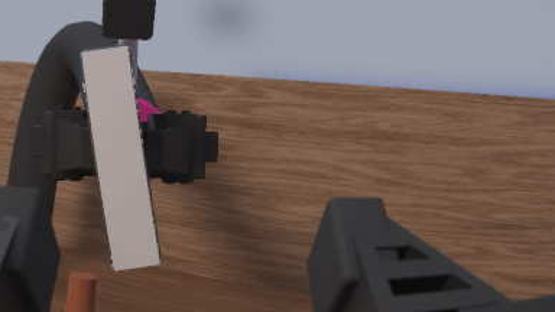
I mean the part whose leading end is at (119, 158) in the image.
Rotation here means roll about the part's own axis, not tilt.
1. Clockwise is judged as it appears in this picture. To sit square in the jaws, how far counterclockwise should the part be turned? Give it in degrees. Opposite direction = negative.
-9.9

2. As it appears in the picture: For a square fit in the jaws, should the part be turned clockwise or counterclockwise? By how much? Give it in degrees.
9.9° clockwise

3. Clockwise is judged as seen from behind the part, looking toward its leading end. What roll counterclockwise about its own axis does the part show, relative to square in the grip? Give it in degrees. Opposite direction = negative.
-9.9

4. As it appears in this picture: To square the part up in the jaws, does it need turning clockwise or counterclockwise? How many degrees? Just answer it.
9.9° clockwise
